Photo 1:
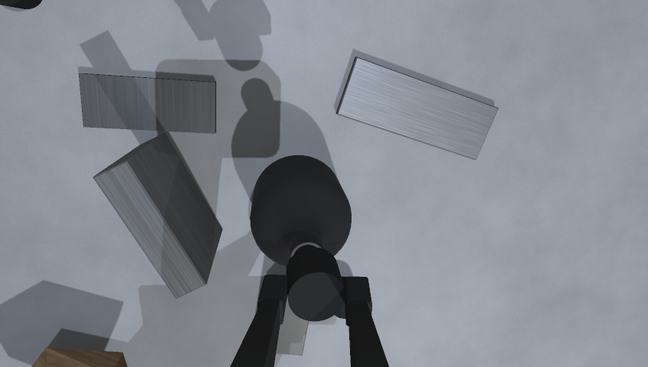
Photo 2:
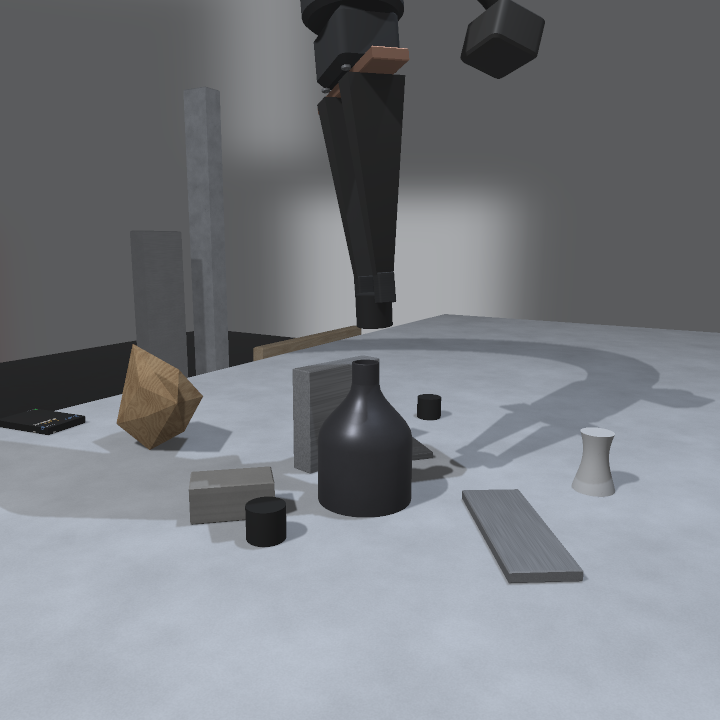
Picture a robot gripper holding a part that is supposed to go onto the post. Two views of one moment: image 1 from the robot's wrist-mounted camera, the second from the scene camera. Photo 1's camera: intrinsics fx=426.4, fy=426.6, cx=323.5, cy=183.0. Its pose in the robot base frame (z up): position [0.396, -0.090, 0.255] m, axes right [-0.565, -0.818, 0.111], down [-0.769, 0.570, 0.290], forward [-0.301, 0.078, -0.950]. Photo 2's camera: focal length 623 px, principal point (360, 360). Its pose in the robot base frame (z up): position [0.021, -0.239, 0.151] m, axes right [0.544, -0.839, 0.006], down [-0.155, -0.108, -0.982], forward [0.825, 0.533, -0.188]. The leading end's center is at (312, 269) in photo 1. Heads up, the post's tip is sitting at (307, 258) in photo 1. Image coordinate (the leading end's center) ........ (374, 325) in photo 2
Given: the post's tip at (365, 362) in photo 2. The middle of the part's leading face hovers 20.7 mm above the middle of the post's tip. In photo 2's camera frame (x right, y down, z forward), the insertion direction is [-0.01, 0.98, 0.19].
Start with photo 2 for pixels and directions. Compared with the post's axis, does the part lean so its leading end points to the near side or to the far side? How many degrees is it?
Far side, 2°
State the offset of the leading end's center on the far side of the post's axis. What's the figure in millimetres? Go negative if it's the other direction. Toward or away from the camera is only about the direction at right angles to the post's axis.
1.9
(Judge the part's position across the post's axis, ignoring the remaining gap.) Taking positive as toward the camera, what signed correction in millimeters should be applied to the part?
+1.9 mm
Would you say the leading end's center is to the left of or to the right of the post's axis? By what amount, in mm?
Right, 4.9 mm
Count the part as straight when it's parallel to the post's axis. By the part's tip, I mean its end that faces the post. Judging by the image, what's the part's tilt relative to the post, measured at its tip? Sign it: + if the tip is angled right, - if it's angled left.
3°
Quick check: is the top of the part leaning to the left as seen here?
Yes.
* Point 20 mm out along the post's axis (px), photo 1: (311, 280)
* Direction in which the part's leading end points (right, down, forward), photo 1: [-0.12, -0.35, 0.93]
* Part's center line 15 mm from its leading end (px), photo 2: (373, 299)
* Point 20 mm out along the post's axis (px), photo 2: (366, 327)
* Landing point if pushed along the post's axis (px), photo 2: (374, 361)
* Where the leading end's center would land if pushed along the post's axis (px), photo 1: (308, 247)
